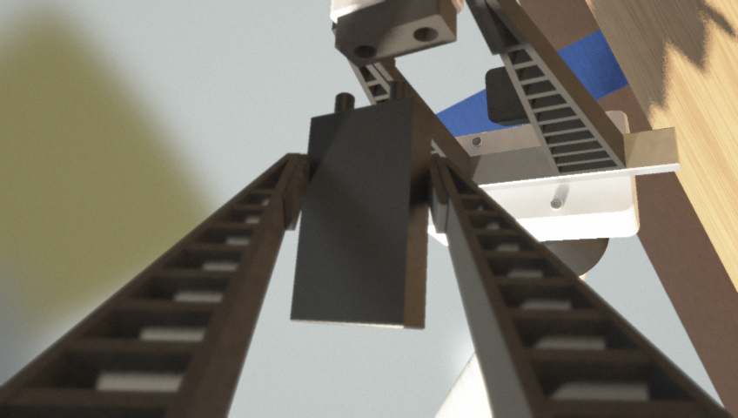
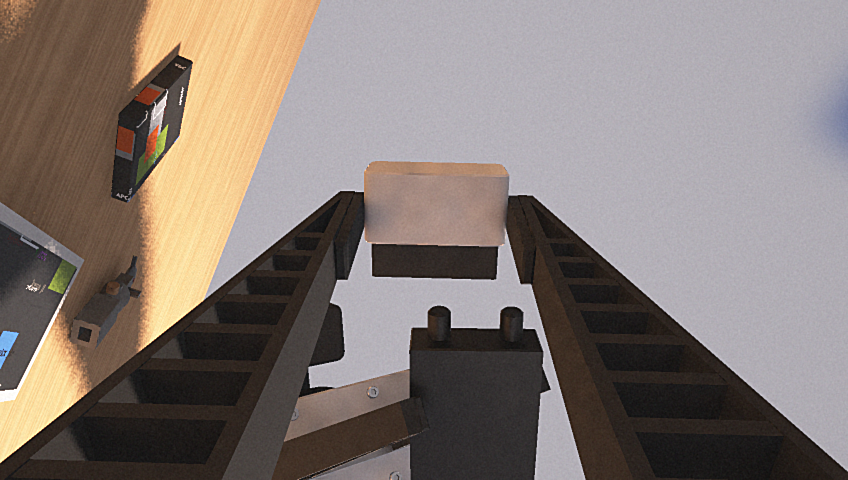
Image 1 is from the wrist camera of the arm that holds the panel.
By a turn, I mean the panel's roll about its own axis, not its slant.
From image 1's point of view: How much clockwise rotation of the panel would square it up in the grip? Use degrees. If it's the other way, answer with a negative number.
+31
